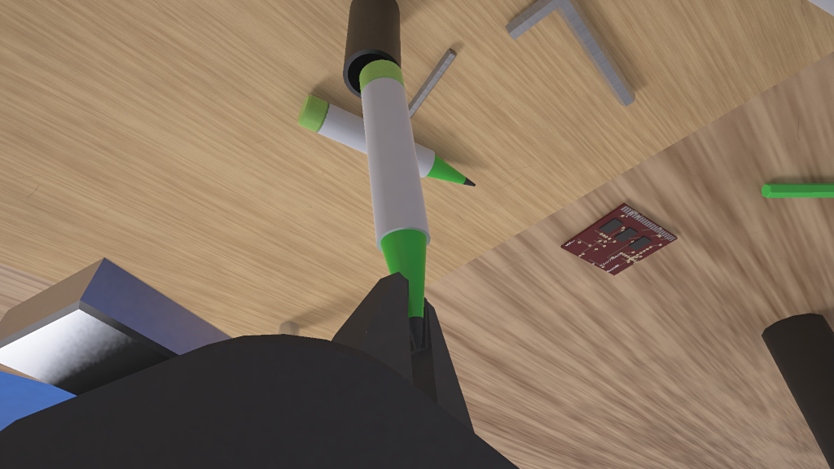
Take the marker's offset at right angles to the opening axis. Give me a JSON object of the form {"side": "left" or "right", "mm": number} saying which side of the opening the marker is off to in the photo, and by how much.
{"side": "right", "mm": 2.8}

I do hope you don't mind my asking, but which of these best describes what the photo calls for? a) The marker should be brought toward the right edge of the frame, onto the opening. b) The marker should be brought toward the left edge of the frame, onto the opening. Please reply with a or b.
b

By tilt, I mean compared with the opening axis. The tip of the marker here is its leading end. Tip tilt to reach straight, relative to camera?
7° away from the camera.

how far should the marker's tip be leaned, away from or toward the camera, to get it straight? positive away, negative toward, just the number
+7°

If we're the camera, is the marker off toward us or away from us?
toward us

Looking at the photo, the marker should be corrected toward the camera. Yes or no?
No

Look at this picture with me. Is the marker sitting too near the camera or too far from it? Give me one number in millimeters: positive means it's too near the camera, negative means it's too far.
+1.8 mm

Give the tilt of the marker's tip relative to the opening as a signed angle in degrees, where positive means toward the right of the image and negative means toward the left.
-6°
